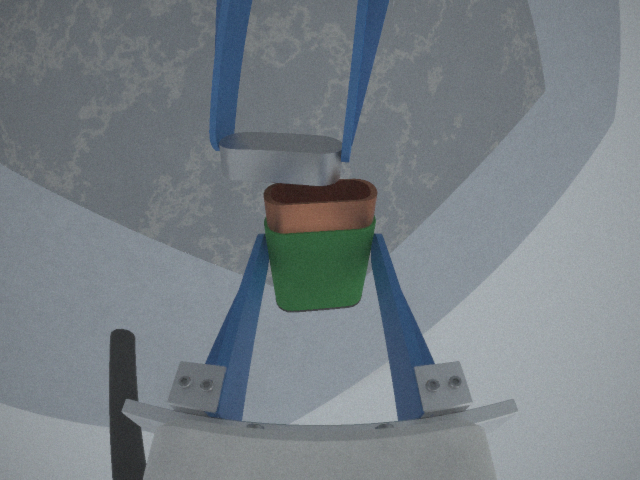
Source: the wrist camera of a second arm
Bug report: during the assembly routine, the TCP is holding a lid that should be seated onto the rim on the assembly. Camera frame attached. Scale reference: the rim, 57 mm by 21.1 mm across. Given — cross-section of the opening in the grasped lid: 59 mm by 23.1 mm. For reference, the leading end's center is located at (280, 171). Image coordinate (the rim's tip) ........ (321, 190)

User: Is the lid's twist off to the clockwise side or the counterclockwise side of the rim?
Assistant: clockwise
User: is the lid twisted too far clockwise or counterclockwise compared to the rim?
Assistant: clockwise
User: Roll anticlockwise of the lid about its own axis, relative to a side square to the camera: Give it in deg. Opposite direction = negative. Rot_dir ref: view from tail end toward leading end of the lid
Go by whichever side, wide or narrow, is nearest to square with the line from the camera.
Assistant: -10
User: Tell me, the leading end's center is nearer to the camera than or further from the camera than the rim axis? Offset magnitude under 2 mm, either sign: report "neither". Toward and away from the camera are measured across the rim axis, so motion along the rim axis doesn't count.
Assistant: Further
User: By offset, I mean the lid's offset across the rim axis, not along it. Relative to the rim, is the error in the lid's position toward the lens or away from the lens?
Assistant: Away from the lens
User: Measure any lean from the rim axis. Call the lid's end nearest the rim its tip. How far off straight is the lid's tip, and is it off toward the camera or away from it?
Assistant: 3°, toward the camera
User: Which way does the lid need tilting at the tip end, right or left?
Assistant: Right
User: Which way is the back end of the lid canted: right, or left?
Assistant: It's canted right.
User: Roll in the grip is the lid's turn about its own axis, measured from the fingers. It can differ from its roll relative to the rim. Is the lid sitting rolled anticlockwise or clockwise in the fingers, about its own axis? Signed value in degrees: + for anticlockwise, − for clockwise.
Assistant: 6
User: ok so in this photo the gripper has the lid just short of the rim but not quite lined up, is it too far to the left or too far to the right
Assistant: too far to the left
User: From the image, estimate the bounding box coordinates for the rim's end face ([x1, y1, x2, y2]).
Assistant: [263, 178, 377, 205]
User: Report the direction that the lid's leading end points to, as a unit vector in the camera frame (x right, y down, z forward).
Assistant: [-0.07, 0.77, 0.63]
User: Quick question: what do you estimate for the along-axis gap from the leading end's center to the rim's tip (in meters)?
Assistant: 0.0048 m
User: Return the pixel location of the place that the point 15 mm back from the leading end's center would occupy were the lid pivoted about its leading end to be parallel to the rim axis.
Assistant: (278, 145)
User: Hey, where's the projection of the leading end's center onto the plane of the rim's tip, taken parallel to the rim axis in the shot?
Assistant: (280, 179)
